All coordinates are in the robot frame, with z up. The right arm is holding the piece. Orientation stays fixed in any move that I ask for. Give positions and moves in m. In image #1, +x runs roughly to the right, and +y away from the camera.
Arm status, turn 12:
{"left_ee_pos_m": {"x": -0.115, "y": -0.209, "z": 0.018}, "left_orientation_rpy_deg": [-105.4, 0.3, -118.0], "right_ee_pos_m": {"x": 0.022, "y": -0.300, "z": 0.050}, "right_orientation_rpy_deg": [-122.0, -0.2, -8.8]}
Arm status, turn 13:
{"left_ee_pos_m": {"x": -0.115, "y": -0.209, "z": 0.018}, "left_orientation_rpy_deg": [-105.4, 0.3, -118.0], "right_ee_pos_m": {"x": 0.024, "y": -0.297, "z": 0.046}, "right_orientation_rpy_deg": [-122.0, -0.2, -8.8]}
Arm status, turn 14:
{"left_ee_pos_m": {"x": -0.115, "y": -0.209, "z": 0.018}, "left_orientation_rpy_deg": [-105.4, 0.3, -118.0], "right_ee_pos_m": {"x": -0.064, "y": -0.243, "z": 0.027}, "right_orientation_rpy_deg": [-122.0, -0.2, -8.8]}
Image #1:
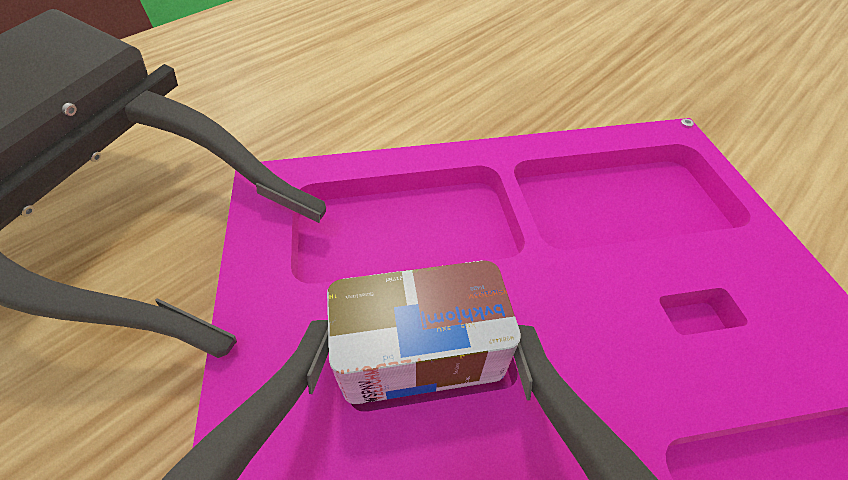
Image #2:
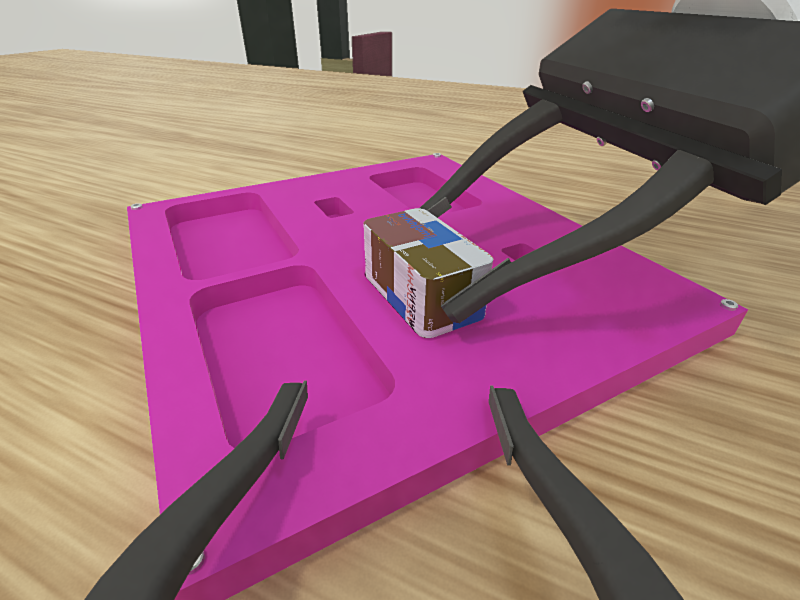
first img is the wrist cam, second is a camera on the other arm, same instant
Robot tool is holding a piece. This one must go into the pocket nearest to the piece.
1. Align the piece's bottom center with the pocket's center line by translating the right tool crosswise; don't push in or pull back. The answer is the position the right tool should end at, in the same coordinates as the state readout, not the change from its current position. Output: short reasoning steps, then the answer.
Now at {"x": -0.064, "y": -0.243, "z": 0.027}
Move by {"x": 0.003, "y": -0.001, "z": 0.000}
x: -0.064 + 0.003 = -0.061
y: -0.243 - 0.001 = -0.244
z: 0.027 + 0.000 = 0.027
=> {"x": -0.061, "y": -0.244, "z": 0.027}

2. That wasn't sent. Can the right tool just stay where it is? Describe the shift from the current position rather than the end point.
{"x": 0.000, "y": 0.000, "z": 0.000}
